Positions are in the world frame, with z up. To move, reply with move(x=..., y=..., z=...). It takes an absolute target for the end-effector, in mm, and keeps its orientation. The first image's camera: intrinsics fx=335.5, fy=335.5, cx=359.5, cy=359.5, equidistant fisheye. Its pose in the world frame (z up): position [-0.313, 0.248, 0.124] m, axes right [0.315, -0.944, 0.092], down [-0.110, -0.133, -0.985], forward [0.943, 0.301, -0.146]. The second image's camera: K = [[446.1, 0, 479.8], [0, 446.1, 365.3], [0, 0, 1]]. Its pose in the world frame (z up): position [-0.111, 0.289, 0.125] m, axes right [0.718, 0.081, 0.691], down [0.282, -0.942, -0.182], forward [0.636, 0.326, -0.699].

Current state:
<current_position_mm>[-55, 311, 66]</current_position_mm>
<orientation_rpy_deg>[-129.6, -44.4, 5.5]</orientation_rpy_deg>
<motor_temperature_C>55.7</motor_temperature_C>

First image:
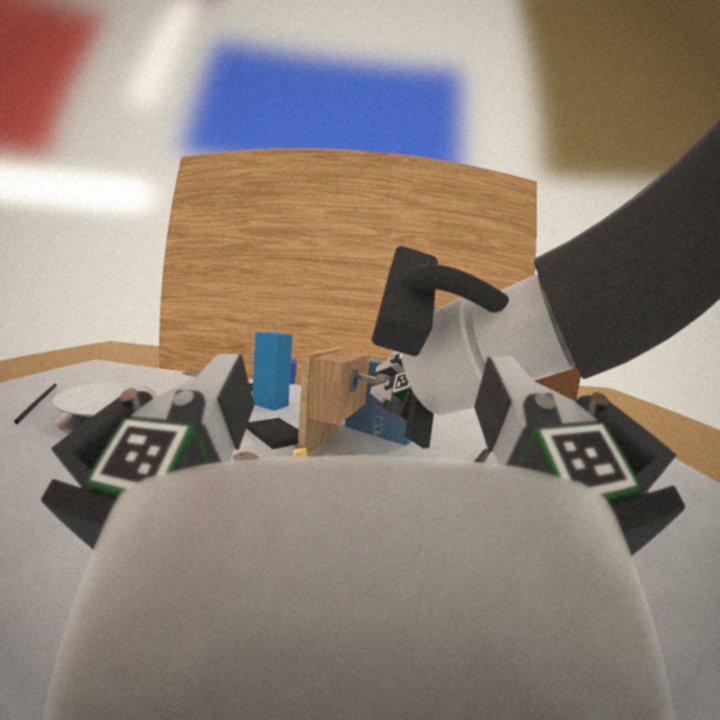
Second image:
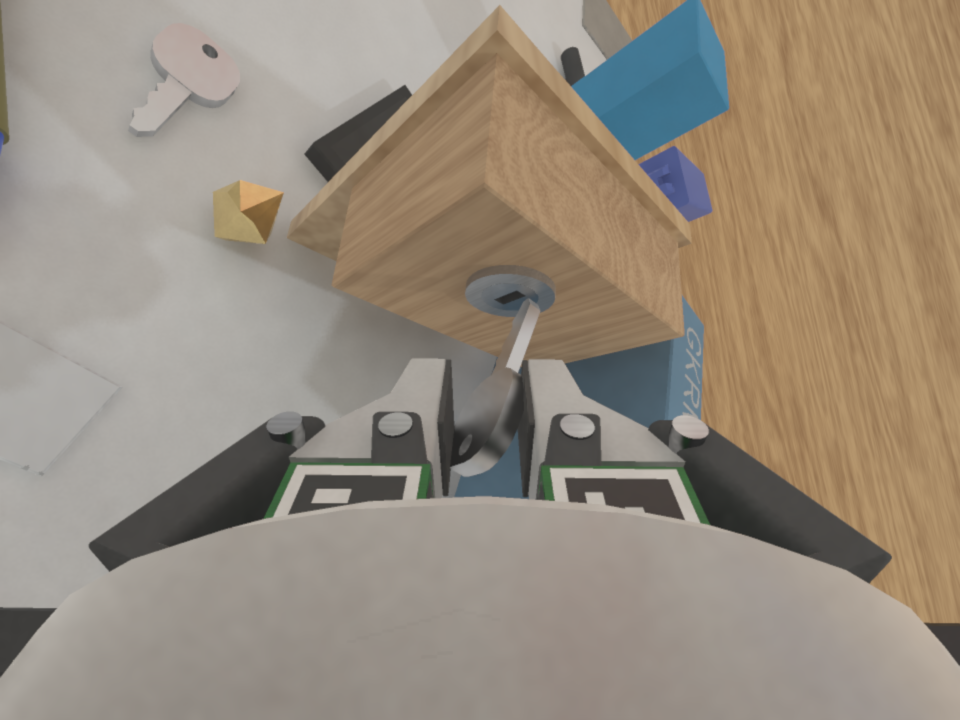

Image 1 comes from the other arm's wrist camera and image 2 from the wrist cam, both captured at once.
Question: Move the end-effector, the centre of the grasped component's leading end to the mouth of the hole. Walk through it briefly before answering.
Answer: Now at [-55, 311, 66]
Move by [-3, 1, -3]
x: -55 - 3 = -58
y: 311 + 1 = 312
z: 66 - 3 = 63
So: move(x=-58, y=312, z=63)
